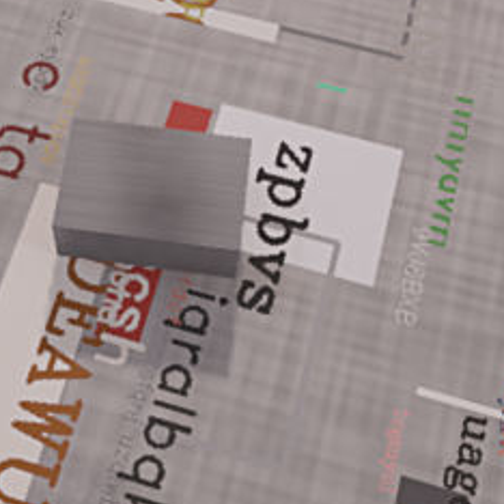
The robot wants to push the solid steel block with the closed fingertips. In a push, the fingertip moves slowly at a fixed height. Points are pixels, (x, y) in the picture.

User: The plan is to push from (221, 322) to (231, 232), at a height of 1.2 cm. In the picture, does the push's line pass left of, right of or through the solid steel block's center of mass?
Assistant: Right of it

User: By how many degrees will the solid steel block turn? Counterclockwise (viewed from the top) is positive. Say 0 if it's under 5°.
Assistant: 39
